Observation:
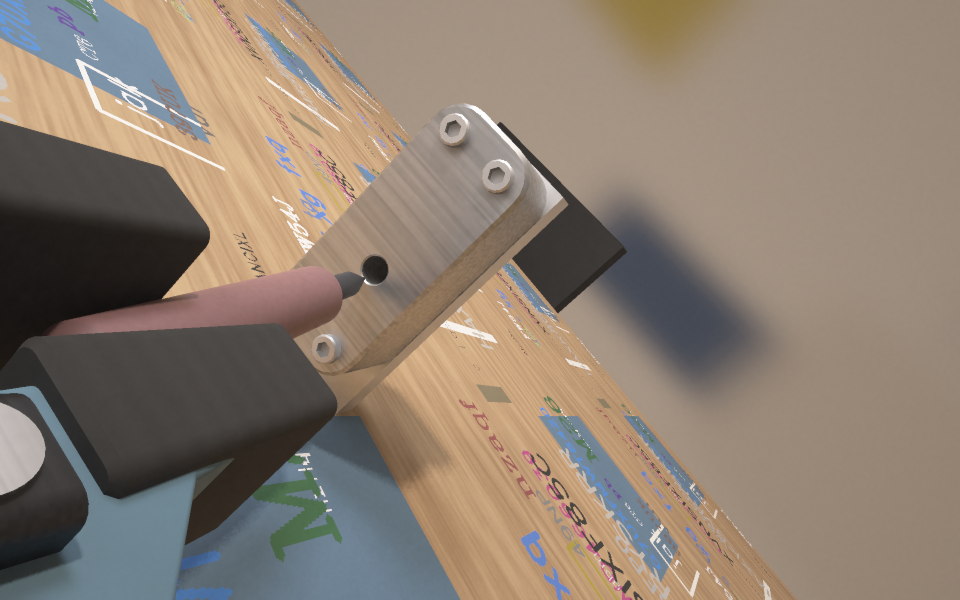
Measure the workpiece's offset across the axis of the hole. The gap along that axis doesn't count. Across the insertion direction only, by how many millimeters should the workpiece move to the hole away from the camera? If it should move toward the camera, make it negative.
-1.8 mm
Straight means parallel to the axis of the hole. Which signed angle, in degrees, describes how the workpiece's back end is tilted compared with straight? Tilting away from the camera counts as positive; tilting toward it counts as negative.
-8°
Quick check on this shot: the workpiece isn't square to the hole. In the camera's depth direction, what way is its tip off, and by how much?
Away from the camera, 8°
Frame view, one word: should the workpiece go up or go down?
up
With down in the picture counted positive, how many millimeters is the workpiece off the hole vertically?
1.7 mm
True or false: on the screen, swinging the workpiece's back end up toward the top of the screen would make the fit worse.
False
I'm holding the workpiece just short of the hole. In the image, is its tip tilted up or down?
Up
